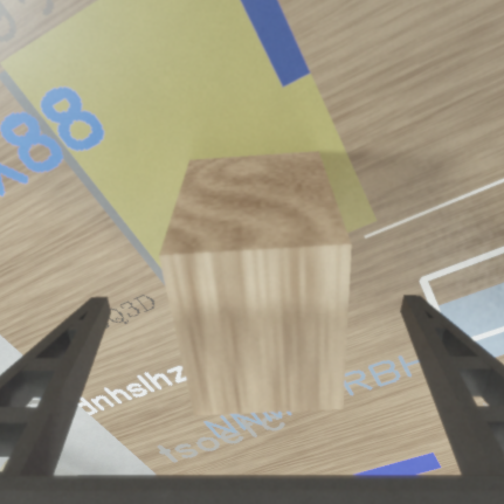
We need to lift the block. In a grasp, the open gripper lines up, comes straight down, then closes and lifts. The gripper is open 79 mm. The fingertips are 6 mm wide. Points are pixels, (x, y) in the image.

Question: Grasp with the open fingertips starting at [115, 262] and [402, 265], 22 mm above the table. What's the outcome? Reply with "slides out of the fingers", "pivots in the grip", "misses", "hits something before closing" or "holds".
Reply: holds
